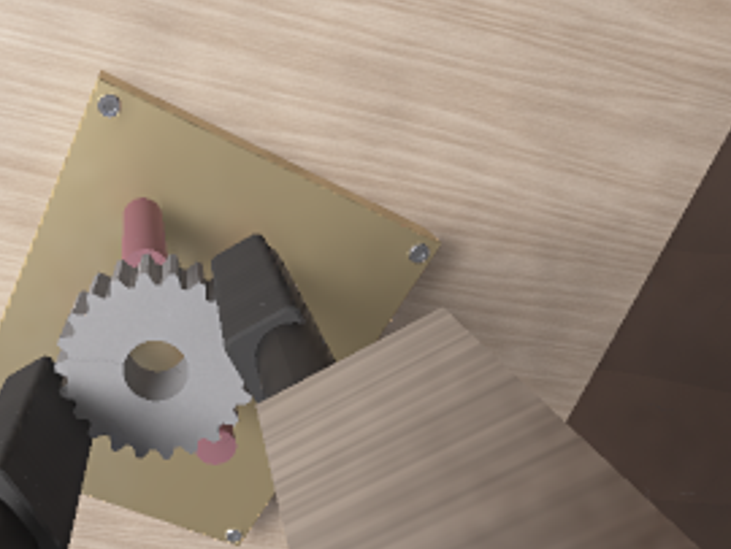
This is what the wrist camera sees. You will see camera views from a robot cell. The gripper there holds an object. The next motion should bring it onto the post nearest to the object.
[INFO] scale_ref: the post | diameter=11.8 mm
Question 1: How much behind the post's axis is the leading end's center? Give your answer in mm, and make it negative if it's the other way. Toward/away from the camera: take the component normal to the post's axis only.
-1
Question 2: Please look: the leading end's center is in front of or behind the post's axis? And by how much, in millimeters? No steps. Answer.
In front, 1 mm
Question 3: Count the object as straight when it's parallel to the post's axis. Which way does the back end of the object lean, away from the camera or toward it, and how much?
Toward the camera, 7 degrees.
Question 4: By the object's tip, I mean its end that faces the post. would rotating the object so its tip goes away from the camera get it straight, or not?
no
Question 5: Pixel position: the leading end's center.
(157, 343)
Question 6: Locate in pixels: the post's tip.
(145, 271)
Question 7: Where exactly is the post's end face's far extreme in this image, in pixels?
(147, 293)
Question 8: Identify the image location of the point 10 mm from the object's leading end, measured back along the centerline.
(156, 362)
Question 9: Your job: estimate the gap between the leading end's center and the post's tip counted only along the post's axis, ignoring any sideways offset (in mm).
41 mm
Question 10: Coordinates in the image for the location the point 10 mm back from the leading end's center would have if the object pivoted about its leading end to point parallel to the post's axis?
(159, 367)
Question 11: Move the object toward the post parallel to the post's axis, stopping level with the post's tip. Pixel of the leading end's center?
(152, 268)
